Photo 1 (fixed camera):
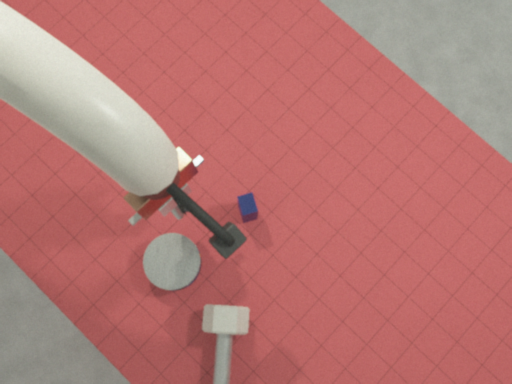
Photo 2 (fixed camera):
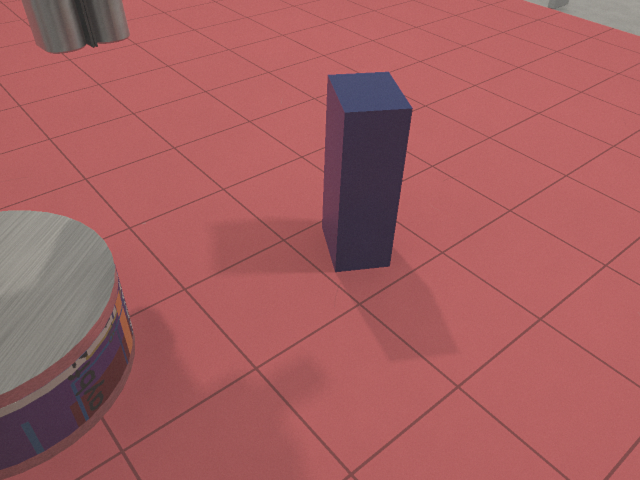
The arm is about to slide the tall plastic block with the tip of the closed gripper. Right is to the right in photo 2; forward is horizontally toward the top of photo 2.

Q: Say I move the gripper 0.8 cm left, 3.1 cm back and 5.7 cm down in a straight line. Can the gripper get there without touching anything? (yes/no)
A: no
